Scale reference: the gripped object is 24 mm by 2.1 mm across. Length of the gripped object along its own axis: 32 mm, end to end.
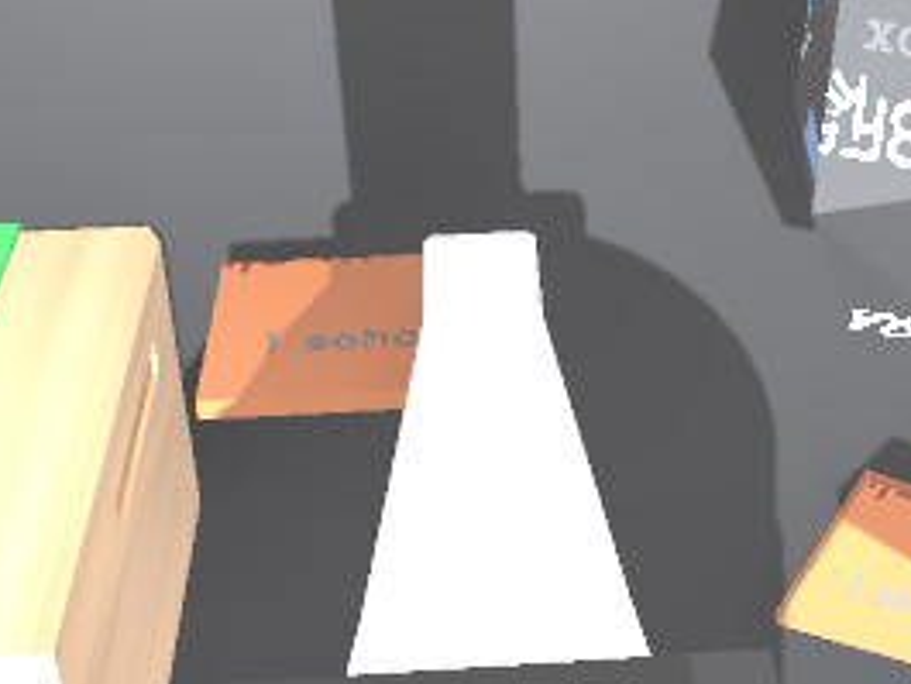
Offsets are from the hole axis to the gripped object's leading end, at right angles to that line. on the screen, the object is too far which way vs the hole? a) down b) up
b

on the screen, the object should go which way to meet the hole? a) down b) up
a
